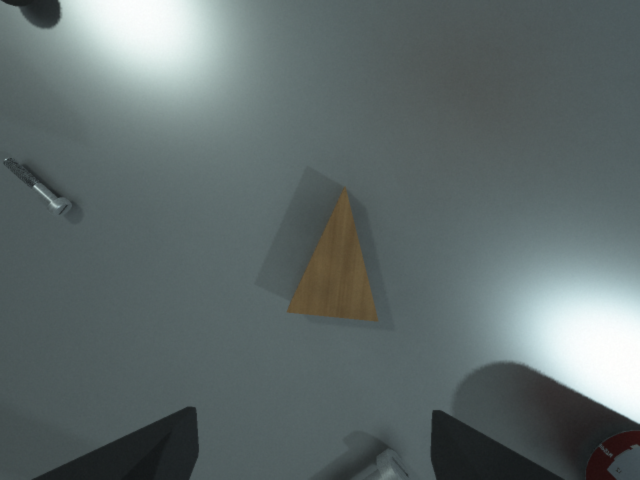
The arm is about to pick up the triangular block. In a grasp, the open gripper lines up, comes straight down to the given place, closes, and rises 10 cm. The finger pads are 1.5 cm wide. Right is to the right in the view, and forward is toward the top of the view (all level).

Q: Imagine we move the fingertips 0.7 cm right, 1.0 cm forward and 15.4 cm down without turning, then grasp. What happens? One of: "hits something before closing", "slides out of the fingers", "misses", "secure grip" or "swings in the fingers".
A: secure grip

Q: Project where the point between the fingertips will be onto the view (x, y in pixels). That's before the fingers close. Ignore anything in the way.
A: (334, 273)

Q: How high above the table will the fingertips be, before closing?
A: 1.6 cm

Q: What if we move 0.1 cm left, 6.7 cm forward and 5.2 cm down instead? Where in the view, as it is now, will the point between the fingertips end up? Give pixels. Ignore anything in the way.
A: (316, 194)

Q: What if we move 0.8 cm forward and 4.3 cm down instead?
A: (319, 339)

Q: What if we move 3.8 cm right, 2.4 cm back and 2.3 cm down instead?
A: (423, 450)

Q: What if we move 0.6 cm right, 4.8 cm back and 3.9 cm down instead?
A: (332, 472)

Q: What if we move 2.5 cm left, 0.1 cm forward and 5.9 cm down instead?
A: (267, 340)

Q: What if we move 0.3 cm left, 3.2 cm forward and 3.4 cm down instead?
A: (310, 290)

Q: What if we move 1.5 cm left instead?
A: (262, 430)
